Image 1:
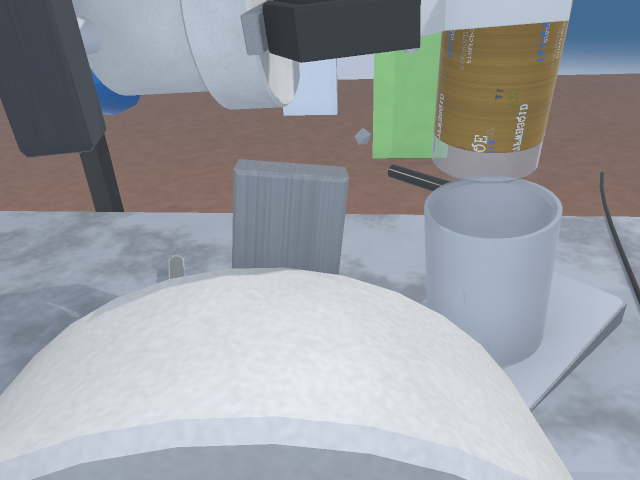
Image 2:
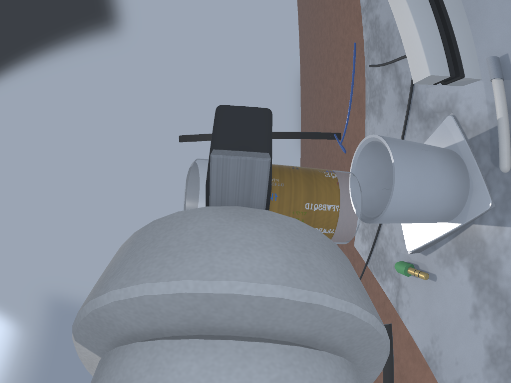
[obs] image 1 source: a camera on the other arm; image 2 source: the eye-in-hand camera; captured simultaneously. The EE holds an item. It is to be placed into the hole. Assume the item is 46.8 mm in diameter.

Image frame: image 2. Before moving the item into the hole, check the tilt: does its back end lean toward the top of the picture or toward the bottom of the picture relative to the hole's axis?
Up
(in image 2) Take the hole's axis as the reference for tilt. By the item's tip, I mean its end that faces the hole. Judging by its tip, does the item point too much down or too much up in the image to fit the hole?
down
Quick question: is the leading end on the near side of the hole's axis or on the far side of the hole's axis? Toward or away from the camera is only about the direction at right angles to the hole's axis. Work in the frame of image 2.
Far side
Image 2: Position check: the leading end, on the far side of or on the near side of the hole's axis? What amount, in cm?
Far side, 0.6 cm
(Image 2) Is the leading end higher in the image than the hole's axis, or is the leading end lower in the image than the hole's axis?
Lower
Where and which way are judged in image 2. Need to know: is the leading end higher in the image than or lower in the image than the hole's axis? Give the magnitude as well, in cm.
Lower, 2.0 cm
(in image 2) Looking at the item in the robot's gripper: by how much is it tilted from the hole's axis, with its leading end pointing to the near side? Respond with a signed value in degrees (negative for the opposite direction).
5
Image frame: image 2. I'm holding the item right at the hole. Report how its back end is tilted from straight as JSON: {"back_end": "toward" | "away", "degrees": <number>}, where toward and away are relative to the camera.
{"back_end": "away", "degrees": 5}
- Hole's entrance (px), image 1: (490, 204)
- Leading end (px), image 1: (482, 162)
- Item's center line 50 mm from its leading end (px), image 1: (499, 49)
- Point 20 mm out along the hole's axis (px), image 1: (492, 163)
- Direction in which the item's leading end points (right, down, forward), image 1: [0.06, 0.83, 0.56]
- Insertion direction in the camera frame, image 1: [0.14, 0.83, 0.54]
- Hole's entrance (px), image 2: (368, 178)
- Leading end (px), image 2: (348, 208)
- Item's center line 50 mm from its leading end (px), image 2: (272, 202)
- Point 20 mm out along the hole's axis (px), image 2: (341, 176)
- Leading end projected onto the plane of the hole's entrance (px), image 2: (362, 208)
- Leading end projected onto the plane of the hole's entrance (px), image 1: (481, 183)
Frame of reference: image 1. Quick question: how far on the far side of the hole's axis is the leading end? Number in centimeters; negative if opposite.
2.0
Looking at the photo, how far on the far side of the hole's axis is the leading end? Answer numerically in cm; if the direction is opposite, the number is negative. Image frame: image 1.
2.0
